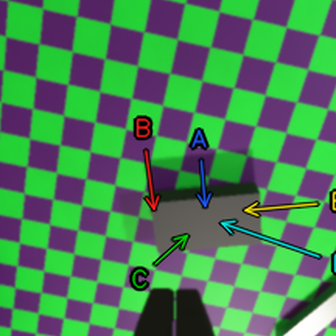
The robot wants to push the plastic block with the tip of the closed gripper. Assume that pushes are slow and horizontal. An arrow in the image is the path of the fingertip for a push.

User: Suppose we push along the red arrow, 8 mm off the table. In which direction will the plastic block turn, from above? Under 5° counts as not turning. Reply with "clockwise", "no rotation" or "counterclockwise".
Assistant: counterclockwise
